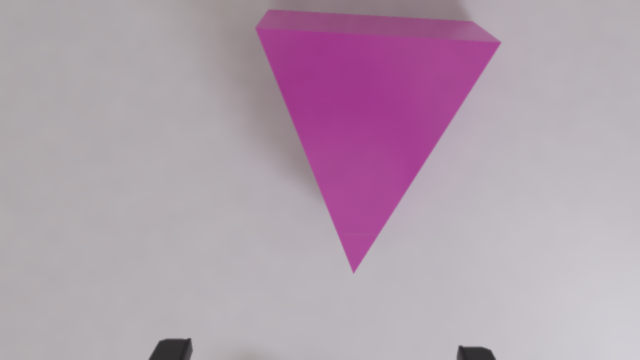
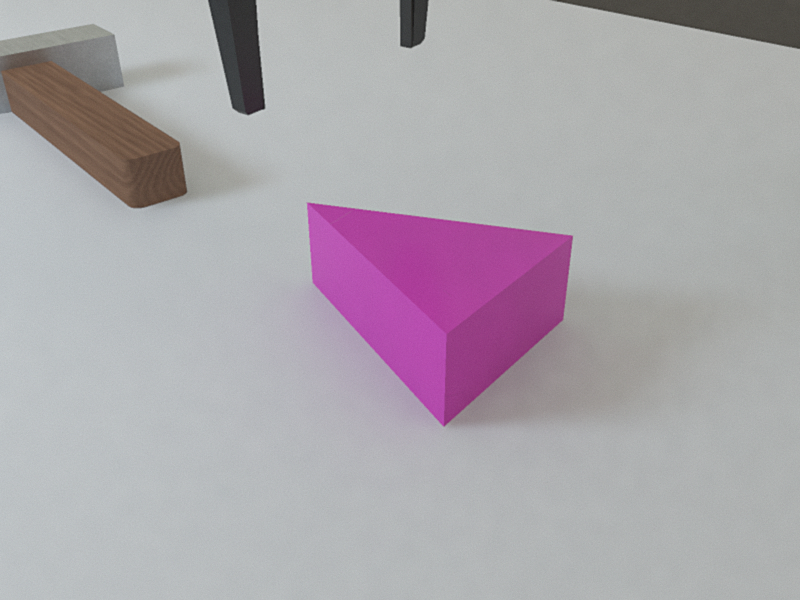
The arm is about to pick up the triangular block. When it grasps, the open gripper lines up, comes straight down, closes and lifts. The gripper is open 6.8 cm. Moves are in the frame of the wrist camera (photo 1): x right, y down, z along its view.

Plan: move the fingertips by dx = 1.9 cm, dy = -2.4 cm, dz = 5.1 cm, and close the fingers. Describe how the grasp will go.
It's held firmly, and lifts cleanly.
